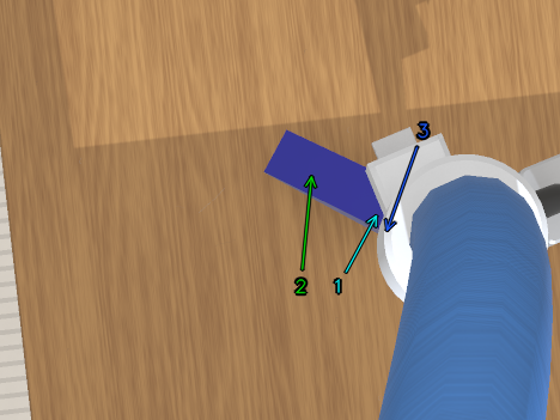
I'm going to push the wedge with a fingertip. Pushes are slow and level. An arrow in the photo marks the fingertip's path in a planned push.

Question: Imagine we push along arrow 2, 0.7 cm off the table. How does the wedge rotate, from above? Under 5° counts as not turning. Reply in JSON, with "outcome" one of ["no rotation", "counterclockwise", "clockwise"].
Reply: {"outcome": "clockwise"}
